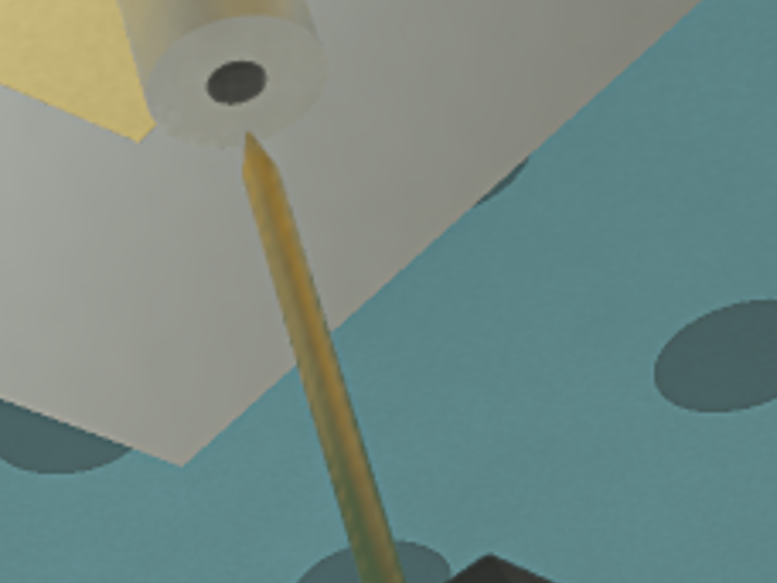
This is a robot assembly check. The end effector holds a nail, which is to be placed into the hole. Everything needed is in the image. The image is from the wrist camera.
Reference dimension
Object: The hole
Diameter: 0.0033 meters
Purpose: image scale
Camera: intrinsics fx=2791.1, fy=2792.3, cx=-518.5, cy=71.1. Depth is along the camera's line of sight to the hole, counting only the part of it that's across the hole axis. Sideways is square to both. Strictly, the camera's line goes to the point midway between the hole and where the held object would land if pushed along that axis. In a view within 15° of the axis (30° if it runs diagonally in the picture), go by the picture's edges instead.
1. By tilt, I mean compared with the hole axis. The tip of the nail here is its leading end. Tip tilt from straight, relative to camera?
2° toward the camera.
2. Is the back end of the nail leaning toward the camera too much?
No
